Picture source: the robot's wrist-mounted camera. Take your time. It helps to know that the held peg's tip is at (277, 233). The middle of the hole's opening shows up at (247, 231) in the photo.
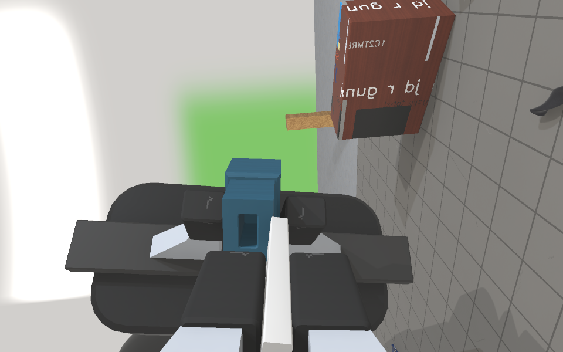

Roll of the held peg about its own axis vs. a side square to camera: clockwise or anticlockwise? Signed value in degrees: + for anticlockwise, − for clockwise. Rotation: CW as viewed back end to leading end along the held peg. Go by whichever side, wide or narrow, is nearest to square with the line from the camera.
-5
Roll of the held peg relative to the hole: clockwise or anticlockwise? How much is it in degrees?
Clockwise, 5°
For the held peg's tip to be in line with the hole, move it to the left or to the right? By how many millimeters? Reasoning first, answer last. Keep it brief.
Leading end at (277, 233), hole at (247, 231)
Gap along the axis ≈ 0.6 mm
Pushed straight in, it lands at (277, 231)
Its miss has a component of 29.7 px to the right
Scale that way ≈ 4.49 px/mm
Offset = 29.7 / 4.49 = 6.6 mm
So: Left, 6.6 mm
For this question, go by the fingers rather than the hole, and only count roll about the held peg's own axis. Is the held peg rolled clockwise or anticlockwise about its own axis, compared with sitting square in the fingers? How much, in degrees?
Clockwise, 5°
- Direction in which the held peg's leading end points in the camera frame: [0.00, -0.30, 0.96]
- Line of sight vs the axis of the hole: 26°
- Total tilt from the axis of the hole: 0°
